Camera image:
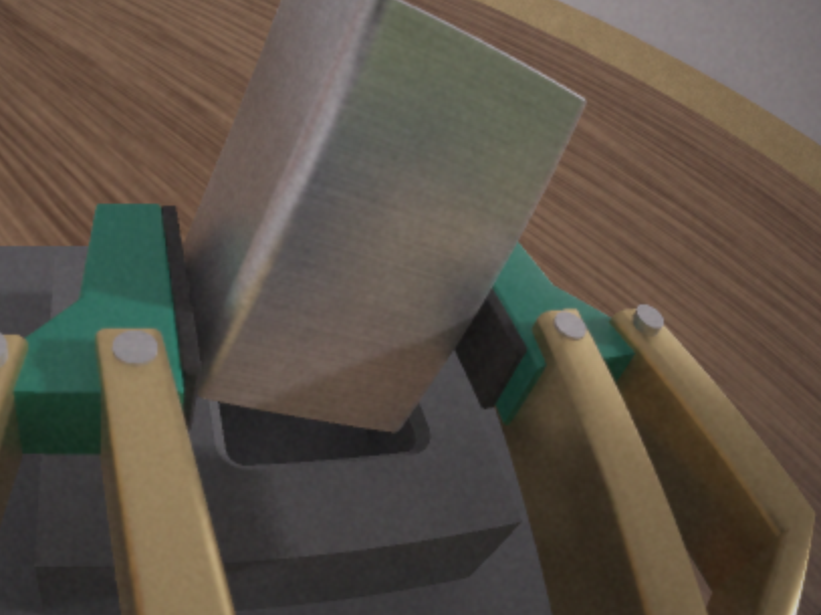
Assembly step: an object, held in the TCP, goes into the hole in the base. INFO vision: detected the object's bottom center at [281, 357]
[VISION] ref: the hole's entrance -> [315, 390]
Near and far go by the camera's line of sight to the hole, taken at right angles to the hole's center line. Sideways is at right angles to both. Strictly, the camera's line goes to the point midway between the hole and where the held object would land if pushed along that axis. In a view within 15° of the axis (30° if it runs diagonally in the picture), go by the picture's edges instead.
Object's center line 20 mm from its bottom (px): [344, 238]

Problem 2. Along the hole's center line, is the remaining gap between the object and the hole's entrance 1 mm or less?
No
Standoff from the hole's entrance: 20 mm
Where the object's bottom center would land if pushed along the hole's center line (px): [257, 438]

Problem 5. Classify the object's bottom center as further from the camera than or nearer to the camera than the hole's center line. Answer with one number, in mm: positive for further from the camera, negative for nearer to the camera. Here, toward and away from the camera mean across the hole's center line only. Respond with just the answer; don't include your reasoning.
-14

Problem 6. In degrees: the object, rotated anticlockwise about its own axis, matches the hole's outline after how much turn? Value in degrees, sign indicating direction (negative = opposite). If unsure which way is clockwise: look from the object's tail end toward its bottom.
0

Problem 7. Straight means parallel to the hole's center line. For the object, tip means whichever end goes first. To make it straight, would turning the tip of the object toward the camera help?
No

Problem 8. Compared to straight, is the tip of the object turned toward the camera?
Yes

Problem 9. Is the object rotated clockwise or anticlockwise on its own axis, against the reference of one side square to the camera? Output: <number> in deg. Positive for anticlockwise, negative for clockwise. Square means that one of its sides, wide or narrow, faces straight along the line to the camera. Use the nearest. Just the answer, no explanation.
+31

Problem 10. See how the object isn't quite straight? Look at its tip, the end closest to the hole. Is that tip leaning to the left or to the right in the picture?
Left

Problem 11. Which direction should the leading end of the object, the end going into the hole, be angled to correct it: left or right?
right
